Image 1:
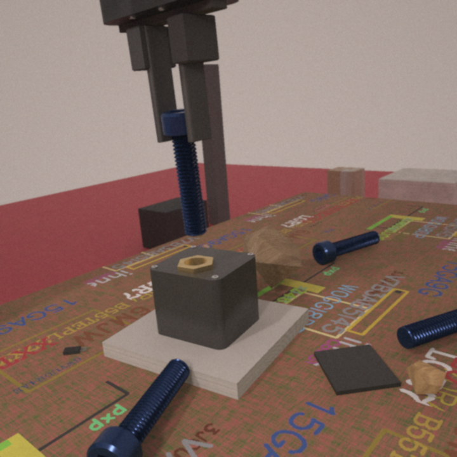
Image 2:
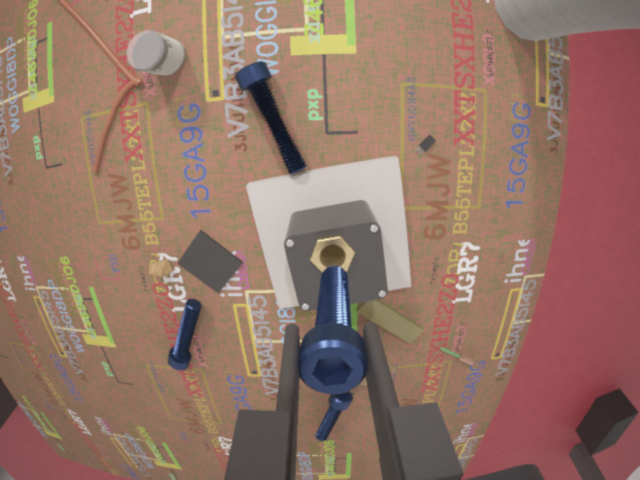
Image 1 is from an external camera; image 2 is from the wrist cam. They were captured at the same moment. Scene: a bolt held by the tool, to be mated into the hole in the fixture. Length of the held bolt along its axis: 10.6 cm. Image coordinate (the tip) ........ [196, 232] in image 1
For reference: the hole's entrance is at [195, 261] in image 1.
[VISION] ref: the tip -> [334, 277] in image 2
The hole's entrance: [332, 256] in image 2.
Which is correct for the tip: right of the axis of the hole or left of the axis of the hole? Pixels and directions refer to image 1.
right
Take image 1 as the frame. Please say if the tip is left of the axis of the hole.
no
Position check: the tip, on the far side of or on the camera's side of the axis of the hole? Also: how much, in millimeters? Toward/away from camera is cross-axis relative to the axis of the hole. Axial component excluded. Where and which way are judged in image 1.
far side, 3 mm
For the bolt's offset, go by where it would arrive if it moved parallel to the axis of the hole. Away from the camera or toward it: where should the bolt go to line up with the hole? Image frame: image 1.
Toward it
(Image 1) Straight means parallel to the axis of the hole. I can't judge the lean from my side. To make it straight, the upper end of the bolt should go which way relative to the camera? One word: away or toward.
away
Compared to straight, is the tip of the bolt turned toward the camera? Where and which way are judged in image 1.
No
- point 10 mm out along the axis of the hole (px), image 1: [194, 250]
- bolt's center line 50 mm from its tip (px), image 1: [188, 177]
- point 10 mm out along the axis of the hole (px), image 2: [333, 262]
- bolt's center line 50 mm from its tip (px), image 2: [333, 311]
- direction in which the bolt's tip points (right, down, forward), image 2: [0.05, -0.28, 0.96]
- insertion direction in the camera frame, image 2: [-0.01, -0.38, 0.93]
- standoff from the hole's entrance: 26 mm
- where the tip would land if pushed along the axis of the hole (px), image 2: [332, 261]
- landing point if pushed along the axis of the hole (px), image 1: [198, 260]
